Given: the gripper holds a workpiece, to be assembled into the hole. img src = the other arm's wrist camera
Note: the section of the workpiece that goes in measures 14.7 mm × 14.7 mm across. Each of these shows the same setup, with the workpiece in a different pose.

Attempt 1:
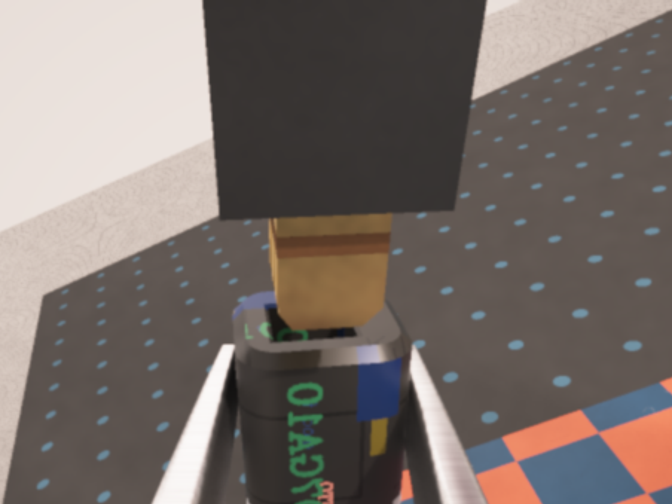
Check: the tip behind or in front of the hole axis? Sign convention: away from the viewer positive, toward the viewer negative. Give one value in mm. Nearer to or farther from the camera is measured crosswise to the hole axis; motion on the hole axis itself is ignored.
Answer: -18.0

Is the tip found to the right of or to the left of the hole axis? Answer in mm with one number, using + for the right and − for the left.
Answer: 2.0

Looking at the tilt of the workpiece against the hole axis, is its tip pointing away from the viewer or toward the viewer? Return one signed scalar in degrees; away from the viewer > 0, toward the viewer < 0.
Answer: 7
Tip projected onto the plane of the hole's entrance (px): (323, 368)
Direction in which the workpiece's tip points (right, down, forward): [-0.02, 0.80, 0.60]

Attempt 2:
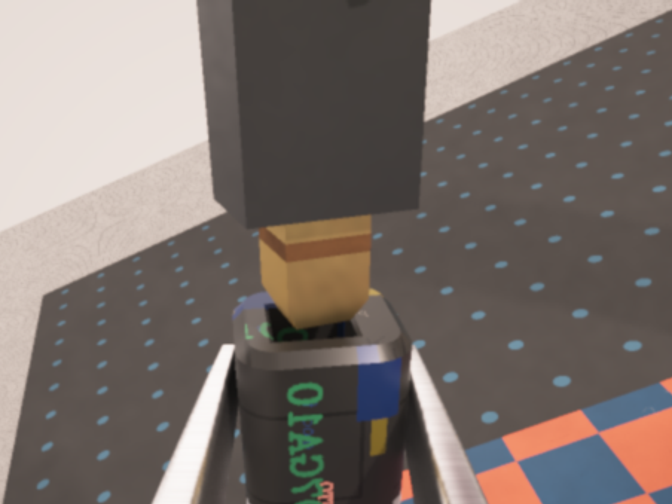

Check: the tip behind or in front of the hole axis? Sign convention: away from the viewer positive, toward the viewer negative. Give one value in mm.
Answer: -1.8

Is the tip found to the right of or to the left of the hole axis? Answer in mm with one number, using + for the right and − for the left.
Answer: 0.6

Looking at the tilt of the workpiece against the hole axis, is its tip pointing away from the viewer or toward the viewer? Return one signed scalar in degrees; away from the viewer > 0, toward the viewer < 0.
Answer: -2
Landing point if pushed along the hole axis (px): (314, 323)
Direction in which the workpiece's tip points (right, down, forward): [0.01, 0.89, 0.46]

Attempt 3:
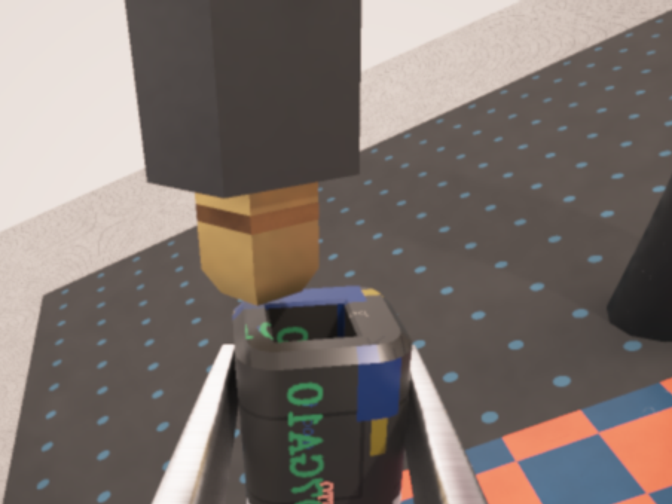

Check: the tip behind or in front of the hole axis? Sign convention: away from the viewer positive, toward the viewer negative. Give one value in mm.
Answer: -0.2

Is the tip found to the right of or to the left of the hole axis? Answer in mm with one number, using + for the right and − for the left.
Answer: -8.8

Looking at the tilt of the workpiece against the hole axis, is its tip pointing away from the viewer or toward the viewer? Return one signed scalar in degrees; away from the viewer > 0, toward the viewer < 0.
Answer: -5
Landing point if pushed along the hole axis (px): (263, 321)
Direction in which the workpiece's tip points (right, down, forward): [0.02, 0.91, 0.42]

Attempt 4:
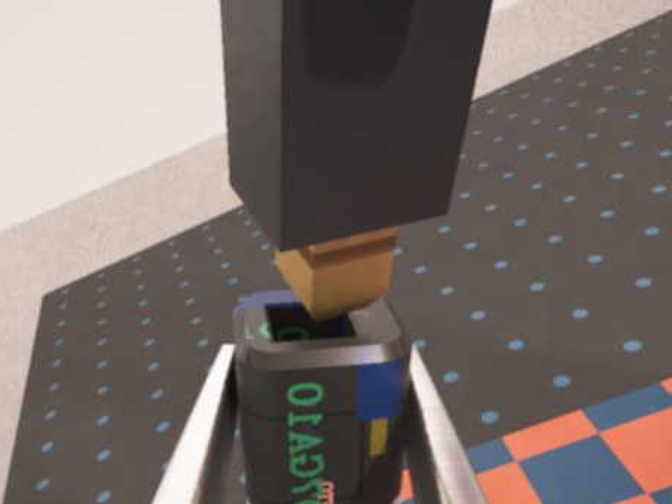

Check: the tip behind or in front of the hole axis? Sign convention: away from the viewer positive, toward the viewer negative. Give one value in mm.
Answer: 0.0

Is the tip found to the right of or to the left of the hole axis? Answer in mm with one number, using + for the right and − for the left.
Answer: 3.4

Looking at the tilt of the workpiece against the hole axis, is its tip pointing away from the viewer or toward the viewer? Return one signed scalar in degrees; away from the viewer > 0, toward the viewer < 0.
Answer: 14
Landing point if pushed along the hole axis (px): (329, 319)
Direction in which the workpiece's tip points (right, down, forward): [-0.04, 0.72, 0.69]

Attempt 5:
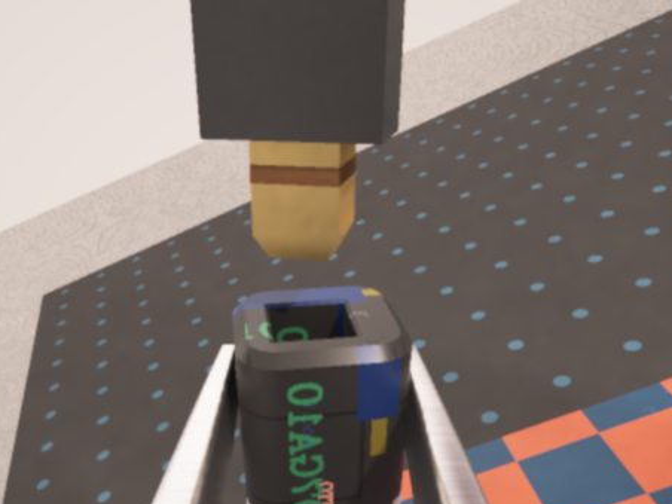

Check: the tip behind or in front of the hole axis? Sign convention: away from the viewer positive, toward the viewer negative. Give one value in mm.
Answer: 2.8

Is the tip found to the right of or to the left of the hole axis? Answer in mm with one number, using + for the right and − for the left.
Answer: -0.7

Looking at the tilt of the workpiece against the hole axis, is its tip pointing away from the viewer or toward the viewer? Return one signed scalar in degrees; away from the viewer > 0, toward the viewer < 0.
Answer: -4
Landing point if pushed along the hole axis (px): (306, 312)
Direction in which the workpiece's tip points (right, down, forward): [0.00, 0.90, 0.43]

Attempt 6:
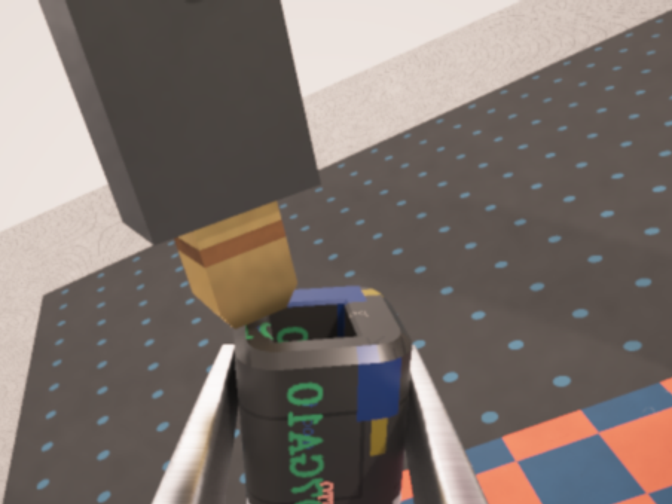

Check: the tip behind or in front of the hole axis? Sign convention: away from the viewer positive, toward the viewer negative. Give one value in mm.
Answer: -0.4

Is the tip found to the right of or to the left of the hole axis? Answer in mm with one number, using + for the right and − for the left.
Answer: -11.0

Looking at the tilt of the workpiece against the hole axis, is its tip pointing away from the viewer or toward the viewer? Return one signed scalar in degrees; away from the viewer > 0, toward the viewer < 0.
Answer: -1
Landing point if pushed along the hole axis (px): (251, 322)
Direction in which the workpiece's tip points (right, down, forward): [0.22, 0.85, 0.48]

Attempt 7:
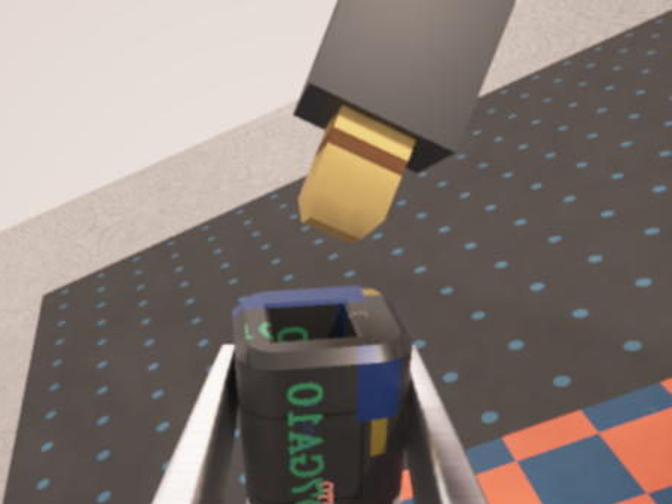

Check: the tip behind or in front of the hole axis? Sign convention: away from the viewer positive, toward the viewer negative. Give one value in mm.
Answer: 11.9

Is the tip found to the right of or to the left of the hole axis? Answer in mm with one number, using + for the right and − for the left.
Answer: 3.8

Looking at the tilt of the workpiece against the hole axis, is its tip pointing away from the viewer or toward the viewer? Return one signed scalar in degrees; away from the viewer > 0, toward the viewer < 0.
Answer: -27
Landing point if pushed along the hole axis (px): (330, 293)
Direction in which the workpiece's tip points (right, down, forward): [-0.37, 0.93, 0.04]

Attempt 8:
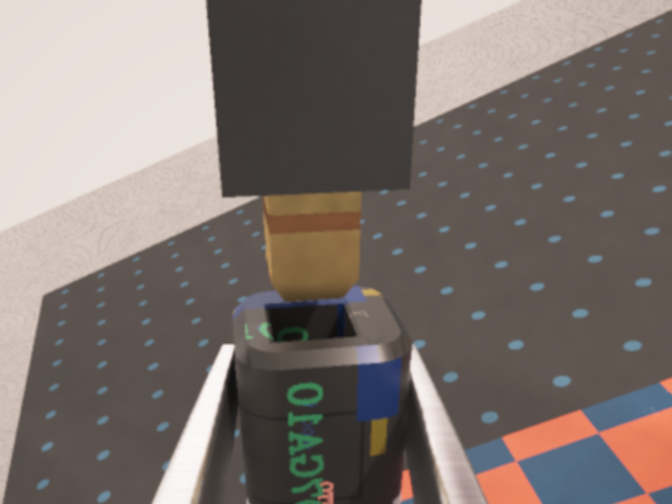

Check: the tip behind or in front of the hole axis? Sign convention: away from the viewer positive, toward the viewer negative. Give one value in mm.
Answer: 0.0

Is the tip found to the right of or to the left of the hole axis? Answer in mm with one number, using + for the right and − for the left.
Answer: 0.0

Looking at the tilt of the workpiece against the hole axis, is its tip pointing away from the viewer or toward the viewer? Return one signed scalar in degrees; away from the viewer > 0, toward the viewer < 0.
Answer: 0
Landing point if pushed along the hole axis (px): (310, 319)
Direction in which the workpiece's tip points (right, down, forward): [0.01, 0.87, 0.49]
